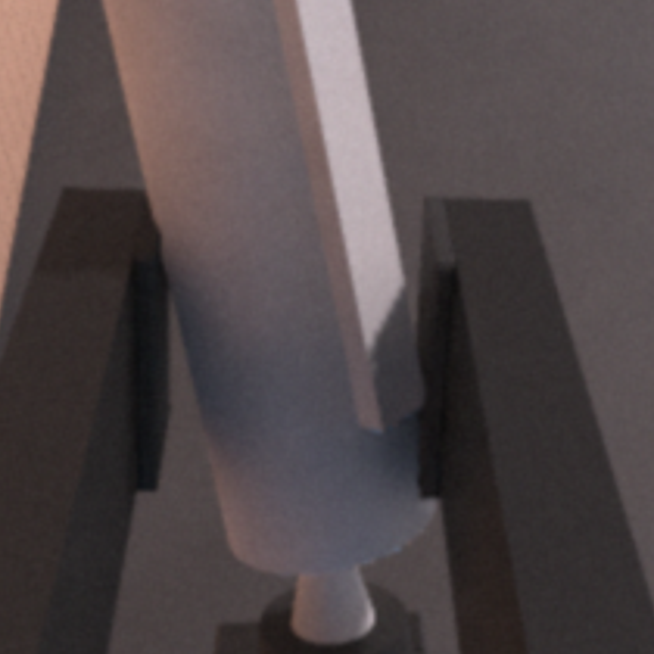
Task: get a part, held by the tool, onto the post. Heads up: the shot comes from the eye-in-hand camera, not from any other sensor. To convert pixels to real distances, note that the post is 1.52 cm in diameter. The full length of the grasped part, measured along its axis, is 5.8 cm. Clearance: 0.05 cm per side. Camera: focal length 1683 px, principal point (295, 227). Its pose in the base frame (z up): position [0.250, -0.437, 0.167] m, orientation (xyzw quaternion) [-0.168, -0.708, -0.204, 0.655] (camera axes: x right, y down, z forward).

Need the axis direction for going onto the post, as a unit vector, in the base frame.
[0.17, 0.98, 0.12]
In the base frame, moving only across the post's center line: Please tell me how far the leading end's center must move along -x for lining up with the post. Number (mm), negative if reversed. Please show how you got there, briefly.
Move right ≈ -0.7 mm, along [-0.12, -0.10, 0.99]
Move farther from the camera ≈ 3.8 mm, along [-0.98, 0.18, -0.10]
x: -0.7 × -0.12 + 3.8 × -0.98 = -3.6 mm
So: 3.6
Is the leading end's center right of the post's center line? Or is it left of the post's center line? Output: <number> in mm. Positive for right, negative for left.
0.7
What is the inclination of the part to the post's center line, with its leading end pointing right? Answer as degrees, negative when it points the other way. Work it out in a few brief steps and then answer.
Leading end at (332, 523)
30 mm back along its center line: (263, 198)
If it were straight, that would be at (305, 199)
The difference has a component of 42.1 px left
At about 12.24 px/mm, that's 42.1 / 12.24 = 3.4 mm
Its tail end leans asin(3.4 / 30) = 7° that way, so its leading end points right
So: 7
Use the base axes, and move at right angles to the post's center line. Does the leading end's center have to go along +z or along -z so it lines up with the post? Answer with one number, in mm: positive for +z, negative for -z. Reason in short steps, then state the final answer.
Move right ≈ -0.7 mm, along [-0.12, -0.10, 0.99]
Move farther from the camera ≈ 3.8 mm, along [-0.98, 0.18, -0.10]
z: -0.7 × 0.99 + 3.8 × -0.1 = -1.1 mm
So: -1.1
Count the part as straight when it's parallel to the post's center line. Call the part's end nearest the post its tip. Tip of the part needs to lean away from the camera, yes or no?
Yes
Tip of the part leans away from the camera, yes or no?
No
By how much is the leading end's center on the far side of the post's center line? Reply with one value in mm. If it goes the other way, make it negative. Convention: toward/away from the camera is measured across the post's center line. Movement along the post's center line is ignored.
-3.8
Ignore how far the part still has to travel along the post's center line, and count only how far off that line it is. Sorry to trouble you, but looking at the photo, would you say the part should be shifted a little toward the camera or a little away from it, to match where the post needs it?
away
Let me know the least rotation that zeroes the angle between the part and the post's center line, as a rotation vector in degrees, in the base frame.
[-7, 1, 3]
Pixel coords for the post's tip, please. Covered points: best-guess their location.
(327, 554)
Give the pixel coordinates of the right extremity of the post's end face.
(352, 552)
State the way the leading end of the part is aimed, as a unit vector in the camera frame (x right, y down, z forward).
[0.20, 0.94, 0.28]
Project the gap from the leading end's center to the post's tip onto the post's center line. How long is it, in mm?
5.4 mm
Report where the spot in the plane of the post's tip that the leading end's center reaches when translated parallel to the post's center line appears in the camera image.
(337, 576)
